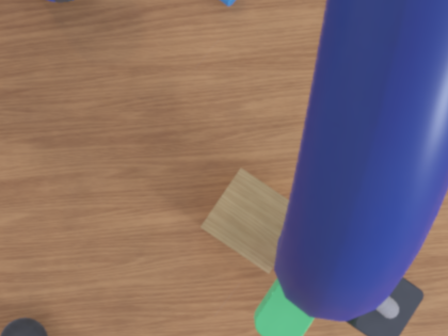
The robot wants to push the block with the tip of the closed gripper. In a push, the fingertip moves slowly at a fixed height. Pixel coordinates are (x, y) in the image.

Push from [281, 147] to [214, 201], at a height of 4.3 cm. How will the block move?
It slides, and turns counterclockwise by about 45° (seen from above).
